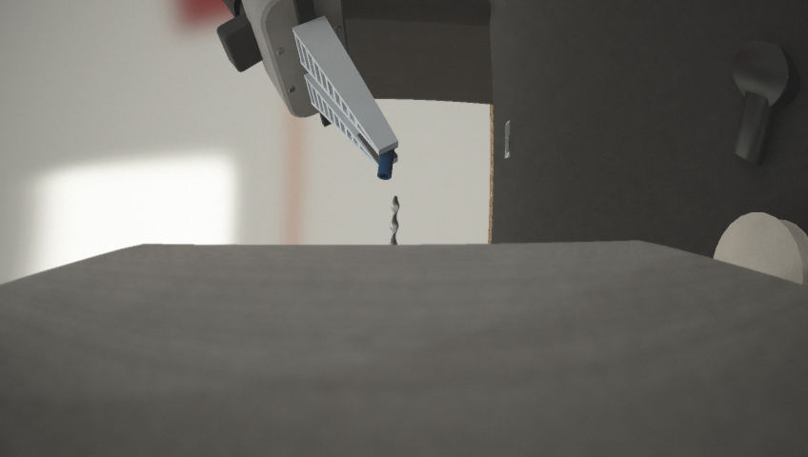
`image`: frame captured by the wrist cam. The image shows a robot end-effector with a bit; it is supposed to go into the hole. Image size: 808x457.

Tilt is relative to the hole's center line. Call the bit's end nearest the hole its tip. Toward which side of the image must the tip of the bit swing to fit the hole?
Right
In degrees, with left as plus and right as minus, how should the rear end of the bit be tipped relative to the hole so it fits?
+2°
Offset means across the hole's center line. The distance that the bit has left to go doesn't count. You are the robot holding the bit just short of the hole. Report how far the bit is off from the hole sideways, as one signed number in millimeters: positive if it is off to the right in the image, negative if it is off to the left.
+6.4 mm
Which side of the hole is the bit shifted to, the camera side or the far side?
The camera side, 8.1 mm.
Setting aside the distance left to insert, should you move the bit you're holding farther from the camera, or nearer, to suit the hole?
Farther
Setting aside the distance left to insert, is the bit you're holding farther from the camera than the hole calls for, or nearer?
Nearer
